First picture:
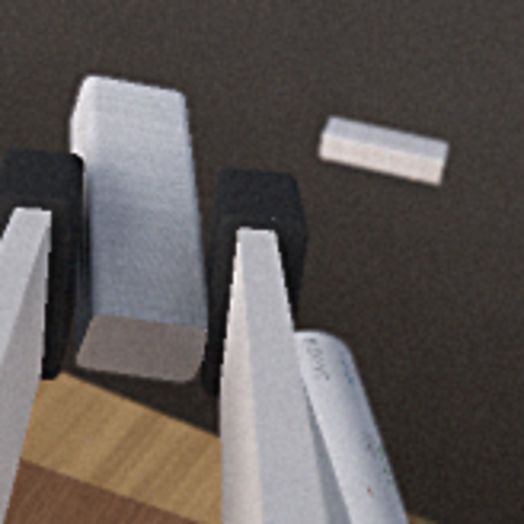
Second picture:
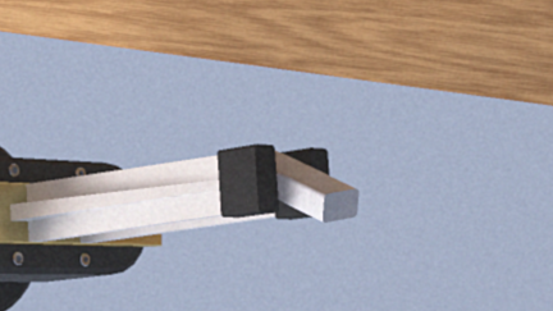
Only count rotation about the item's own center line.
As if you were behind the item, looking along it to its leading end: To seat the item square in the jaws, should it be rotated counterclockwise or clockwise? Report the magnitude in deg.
Counterclockwise, 13°
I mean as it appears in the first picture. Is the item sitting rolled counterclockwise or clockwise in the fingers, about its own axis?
Clockwise
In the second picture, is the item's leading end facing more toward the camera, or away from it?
Toward
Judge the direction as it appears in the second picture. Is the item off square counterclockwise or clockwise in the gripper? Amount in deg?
Counterclockwise, 13°
